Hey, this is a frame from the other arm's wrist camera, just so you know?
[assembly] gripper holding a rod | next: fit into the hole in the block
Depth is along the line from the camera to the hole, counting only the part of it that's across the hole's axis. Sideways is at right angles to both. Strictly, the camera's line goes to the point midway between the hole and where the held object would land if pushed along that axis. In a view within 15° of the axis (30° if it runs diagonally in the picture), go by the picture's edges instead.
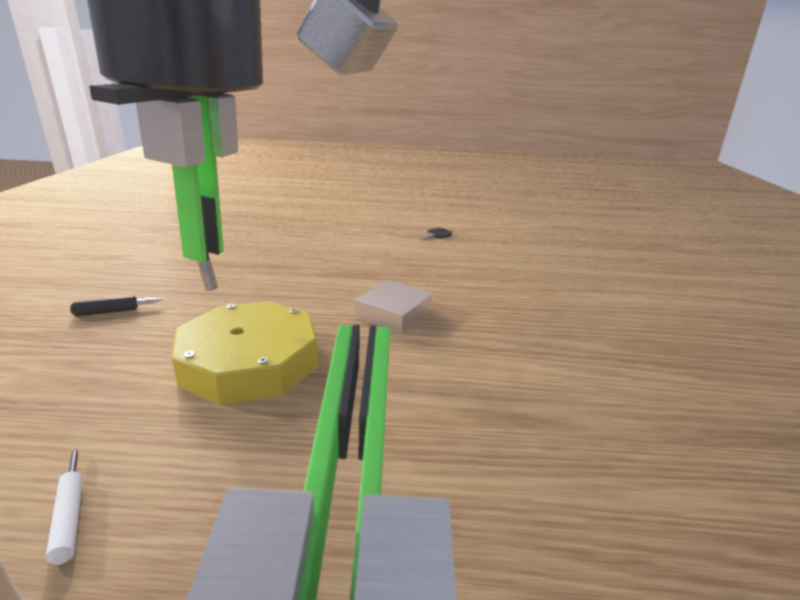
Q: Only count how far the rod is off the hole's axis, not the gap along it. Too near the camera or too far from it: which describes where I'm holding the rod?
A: Too far from it.
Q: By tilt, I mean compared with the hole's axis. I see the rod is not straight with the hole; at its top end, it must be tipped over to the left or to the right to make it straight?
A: It must be tipped to the right.
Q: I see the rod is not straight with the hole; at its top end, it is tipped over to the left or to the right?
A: It is tipped to the left.
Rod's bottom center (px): (211, 288)
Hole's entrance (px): (237, 330)
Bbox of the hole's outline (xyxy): [230, 327, 244, 334]
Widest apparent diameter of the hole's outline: 14 px
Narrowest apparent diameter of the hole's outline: 6 px
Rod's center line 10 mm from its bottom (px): (207, 272)
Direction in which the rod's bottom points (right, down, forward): [0.13, 0.92, 0.38]
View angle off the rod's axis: 73°
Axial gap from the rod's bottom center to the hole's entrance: 26.5 mm
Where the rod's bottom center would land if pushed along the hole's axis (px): (217, 327)
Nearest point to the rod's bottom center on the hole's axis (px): (232, 291)
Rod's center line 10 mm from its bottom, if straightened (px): (209, 273)
